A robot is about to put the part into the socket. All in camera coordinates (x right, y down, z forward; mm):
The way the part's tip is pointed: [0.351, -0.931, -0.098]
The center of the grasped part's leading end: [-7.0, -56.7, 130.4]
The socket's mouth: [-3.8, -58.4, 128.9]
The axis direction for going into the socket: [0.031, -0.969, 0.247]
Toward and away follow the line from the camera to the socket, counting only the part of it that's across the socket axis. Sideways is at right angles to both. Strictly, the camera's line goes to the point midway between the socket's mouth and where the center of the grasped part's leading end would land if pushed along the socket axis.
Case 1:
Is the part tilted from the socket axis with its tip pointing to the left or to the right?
Right
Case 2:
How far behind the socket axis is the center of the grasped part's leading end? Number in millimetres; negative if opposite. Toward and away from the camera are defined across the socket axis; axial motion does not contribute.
+2
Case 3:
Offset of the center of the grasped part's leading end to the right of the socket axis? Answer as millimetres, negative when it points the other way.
-3
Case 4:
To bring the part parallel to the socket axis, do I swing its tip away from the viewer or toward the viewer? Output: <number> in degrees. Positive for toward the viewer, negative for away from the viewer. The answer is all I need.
-21
